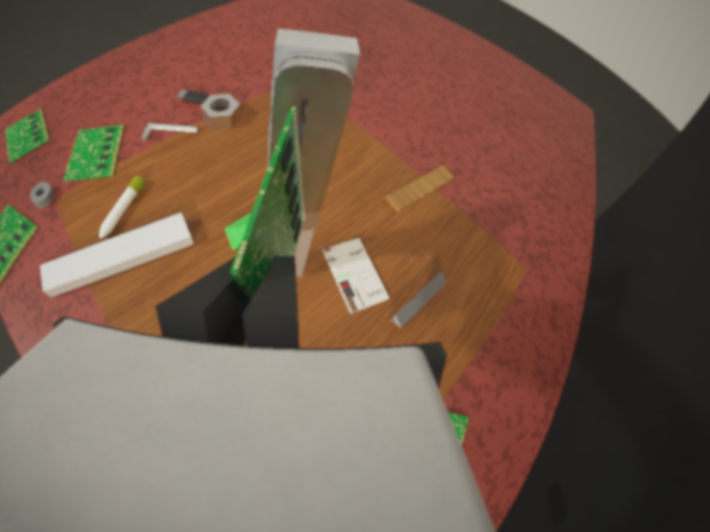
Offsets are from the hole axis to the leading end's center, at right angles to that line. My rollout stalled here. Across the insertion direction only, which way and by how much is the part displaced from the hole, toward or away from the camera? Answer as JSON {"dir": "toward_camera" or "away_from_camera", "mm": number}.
{"dir": "toward_camera", "mm": 2}

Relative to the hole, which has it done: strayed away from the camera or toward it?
toward

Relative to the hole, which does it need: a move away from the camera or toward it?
away

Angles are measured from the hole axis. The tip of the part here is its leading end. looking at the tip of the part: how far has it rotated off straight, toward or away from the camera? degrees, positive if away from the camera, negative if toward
-4.4°

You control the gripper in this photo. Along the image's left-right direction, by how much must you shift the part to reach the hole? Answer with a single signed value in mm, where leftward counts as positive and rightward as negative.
+2 mm

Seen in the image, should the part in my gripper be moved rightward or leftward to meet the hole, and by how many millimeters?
Leftward, 2 mm

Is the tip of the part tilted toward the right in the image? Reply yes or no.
yes

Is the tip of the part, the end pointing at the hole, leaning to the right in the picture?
Yes

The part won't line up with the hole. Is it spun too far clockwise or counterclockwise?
It's spun 8.4° too far counterclockwise.
